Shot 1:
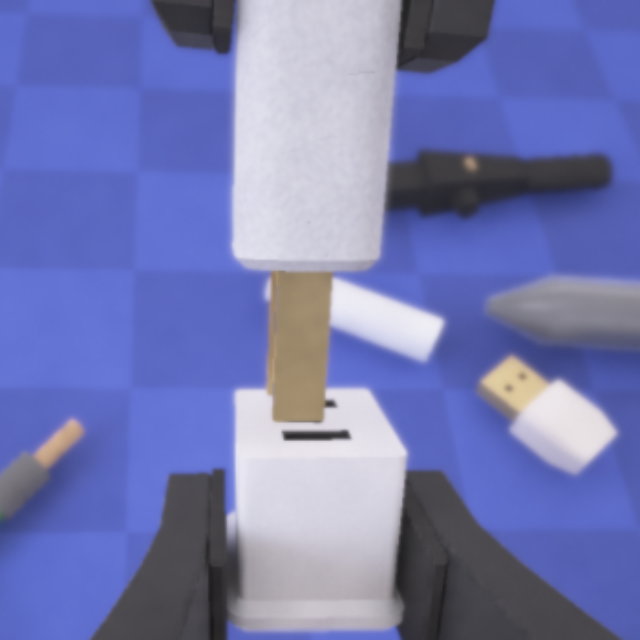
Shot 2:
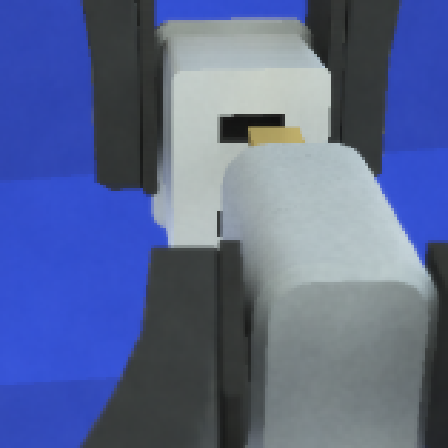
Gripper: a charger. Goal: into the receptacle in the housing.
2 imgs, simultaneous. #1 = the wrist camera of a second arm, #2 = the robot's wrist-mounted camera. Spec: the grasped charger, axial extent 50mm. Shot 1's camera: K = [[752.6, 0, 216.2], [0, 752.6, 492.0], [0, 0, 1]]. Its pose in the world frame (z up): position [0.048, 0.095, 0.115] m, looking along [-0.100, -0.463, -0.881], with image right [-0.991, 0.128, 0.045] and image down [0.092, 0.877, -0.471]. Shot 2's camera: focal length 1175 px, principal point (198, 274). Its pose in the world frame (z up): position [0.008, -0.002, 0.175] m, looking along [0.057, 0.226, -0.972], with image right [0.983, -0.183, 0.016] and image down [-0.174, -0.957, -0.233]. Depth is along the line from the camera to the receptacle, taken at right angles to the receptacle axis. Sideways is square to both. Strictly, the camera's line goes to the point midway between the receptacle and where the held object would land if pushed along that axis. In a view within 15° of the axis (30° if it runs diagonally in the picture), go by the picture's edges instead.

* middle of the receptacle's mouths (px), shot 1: (310, 418)
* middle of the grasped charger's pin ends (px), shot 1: (293, 407)
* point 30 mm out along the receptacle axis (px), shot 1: (320, 171)
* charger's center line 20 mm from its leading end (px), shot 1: (300, 247)
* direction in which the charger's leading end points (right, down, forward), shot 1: [-0.01, 0.93, 0.37]
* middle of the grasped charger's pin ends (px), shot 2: (271, 179)
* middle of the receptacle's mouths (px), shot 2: (250, 176)
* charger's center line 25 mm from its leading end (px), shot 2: (301, 266)
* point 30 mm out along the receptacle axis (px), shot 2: (289, 271)
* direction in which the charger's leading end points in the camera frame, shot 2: [-0.07, -0.44, 0.89]
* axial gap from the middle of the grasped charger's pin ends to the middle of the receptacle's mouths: 1.5 mm
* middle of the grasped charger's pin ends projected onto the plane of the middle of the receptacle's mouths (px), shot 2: (269, 175)
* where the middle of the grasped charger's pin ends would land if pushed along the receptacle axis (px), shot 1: (292, 419)

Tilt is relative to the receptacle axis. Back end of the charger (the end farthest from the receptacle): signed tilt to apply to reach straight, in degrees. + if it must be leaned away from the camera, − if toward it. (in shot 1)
-2.6°

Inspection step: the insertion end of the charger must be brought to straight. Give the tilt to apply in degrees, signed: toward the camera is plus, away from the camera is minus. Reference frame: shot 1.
-2.6°

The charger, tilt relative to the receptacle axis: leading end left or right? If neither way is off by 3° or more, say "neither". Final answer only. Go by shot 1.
neither

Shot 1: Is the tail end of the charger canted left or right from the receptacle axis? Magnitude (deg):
1.0° right

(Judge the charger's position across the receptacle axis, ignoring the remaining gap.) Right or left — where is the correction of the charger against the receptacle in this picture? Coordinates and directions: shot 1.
Right

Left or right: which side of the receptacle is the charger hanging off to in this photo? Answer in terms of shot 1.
left

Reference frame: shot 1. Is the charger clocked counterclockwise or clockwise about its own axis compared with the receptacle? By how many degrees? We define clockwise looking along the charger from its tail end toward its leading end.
0.0°

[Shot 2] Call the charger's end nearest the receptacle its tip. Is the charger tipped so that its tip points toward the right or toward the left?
Its tip points toward the right.

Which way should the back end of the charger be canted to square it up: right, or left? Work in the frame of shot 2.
It should be canted right.

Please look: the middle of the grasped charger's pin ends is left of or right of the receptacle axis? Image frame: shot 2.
right

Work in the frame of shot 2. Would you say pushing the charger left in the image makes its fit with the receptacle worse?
No
